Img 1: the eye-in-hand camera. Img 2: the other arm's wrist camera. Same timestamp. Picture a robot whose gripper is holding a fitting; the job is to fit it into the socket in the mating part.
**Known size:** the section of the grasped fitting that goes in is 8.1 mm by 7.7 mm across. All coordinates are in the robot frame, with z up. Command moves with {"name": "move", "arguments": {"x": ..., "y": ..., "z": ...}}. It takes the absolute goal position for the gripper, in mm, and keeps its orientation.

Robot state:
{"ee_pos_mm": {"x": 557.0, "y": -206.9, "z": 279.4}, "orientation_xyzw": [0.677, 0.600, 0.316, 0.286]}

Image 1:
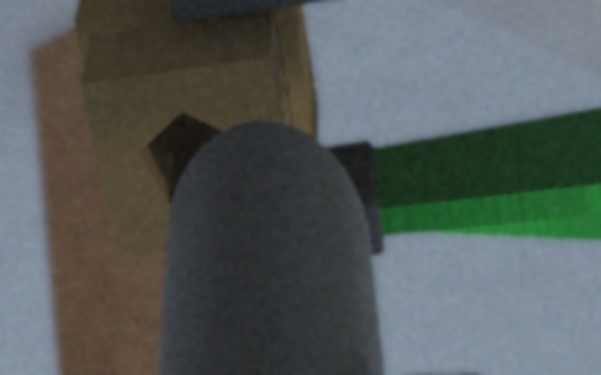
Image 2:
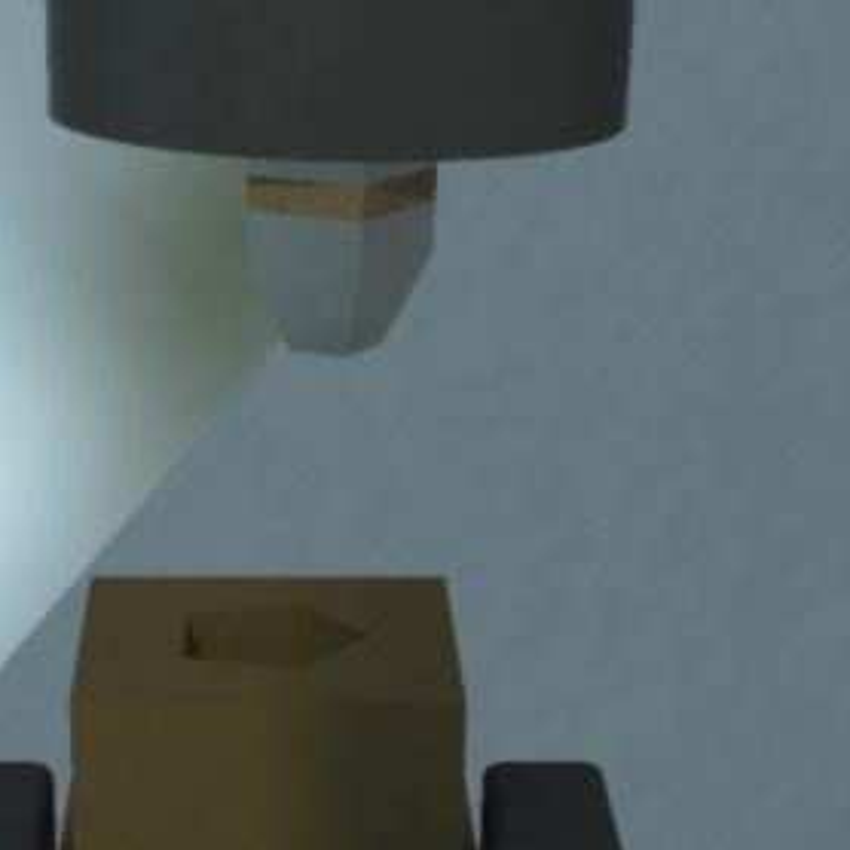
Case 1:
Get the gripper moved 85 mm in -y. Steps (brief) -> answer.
Now at {"x": 557.0, "y": -206.9, "z": 279.4}
Move by {"x": 0.0, "y": -85.0, "z": 0.0}
x: 557.0 + 0.0 = 557.0
y: -206.9 - 85.0 = -291.9
z: 279.4 + 0.0 = 279.4
Answer: {"name": "move", "arguments": {"x": 557.0, "y": -291.9, "z": 279.4}}
